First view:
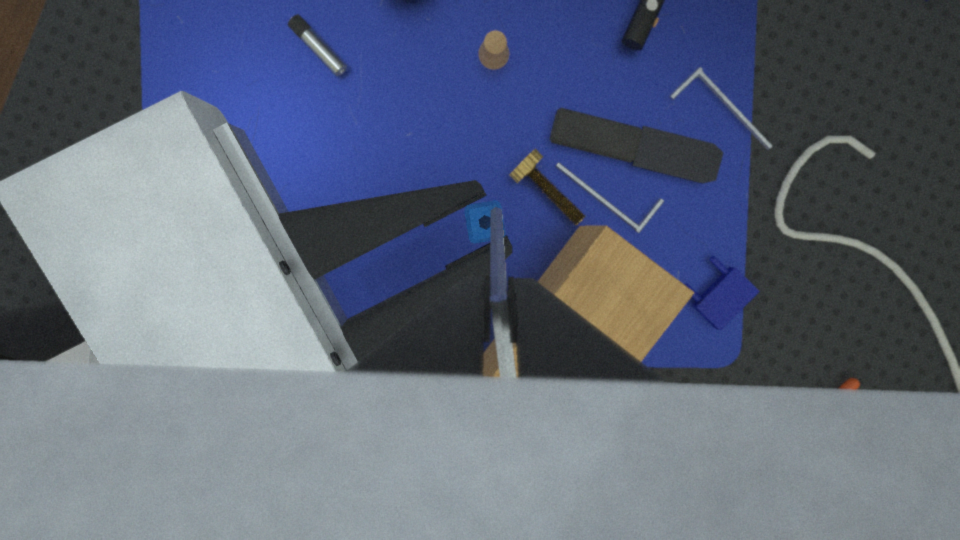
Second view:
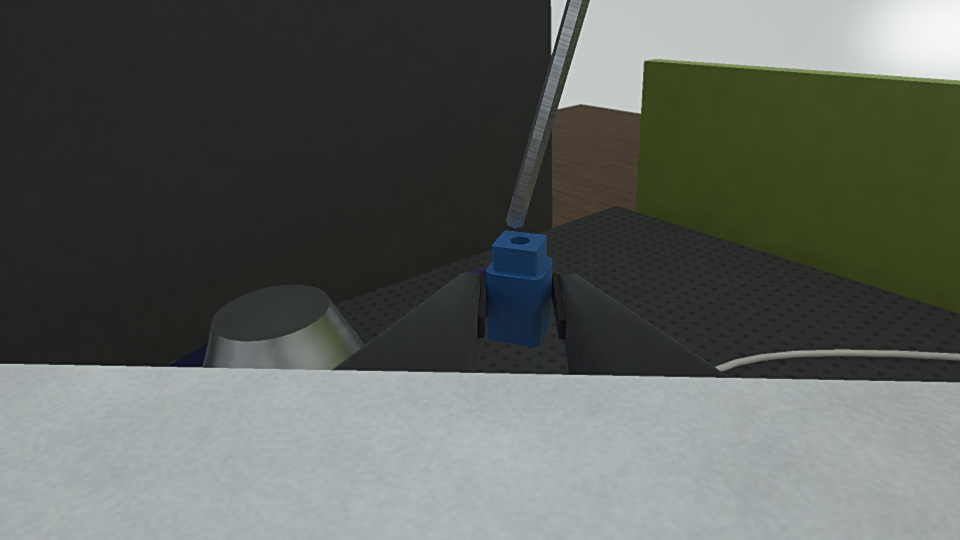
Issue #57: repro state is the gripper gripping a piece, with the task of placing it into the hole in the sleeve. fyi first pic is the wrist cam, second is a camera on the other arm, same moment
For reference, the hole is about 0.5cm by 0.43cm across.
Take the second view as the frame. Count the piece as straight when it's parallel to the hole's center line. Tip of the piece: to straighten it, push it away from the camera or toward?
Toward
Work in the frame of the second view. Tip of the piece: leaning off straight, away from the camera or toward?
Away
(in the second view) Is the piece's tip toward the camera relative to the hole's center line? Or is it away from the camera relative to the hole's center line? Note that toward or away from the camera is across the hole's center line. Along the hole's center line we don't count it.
Away
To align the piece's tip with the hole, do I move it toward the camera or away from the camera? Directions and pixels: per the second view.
Toward
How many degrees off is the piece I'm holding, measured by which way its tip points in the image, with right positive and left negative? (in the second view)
-14°
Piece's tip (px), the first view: (496, 212)
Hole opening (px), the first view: (485, 222)
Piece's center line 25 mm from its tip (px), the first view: (497, 238)
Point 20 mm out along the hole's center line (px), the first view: (487, 224)
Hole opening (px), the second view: (519, 240)
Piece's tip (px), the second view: (513, 224)
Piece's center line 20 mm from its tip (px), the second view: (536, 146)
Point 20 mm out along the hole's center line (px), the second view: (520, 154)
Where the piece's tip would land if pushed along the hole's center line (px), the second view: (513, 232)
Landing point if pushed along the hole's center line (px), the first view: (496, 212)
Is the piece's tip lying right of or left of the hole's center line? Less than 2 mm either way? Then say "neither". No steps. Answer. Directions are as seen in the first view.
Right
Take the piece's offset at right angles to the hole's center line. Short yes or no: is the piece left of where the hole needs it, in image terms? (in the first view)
No
